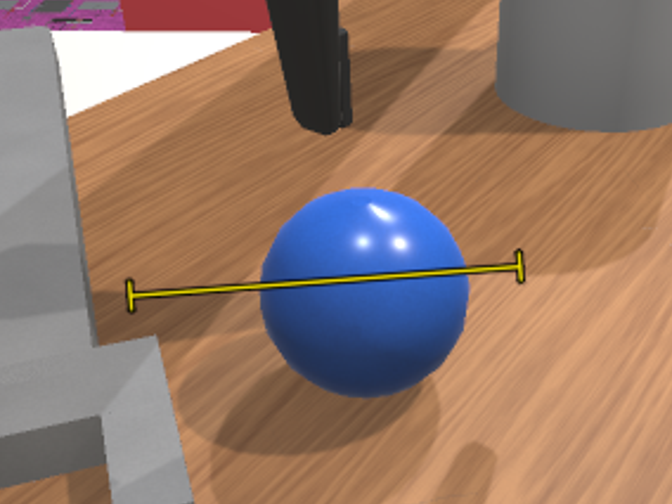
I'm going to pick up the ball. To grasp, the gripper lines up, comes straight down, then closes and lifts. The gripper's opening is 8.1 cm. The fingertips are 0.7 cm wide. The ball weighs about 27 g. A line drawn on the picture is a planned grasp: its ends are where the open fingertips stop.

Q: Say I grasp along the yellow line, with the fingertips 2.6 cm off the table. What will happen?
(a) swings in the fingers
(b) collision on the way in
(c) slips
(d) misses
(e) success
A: e
